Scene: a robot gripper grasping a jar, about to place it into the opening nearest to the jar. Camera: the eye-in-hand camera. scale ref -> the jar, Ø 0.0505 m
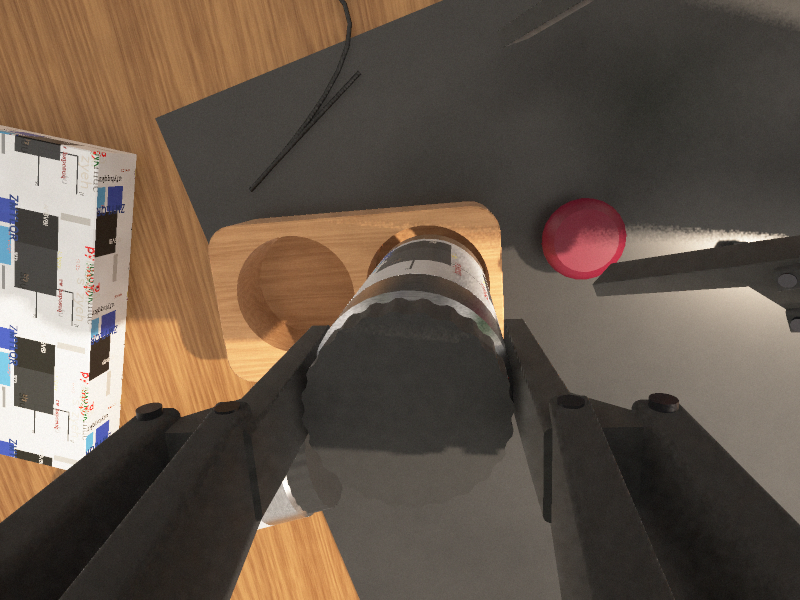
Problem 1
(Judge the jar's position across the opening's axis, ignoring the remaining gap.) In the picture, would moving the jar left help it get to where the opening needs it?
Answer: Yes
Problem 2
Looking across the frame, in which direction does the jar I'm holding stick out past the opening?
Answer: To the right.
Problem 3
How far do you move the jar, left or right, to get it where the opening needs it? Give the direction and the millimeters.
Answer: 1.3 mm left
